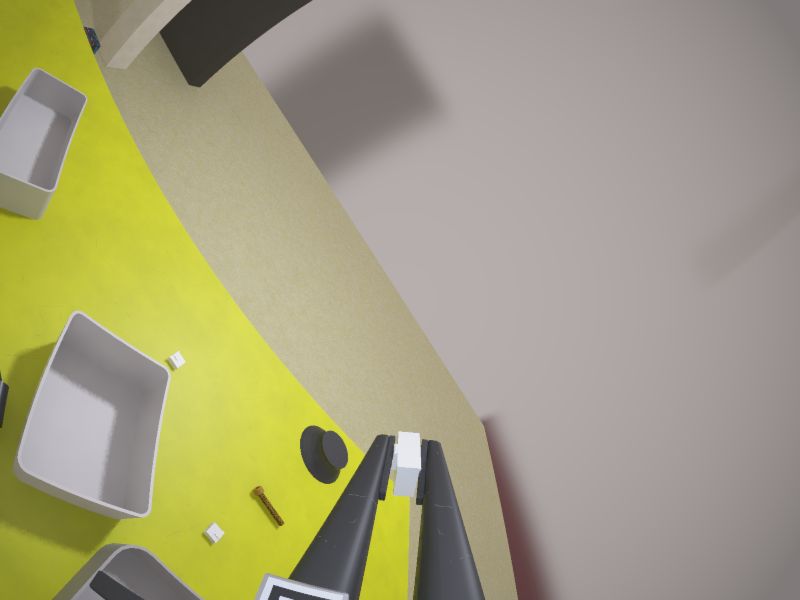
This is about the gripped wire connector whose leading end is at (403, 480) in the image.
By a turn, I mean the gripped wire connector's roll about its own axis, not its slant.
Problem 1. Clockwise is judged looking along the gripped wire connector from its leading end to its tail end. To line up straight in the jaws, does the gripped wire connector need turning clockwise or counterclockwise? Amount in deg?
counterclockwise, 5 degrees
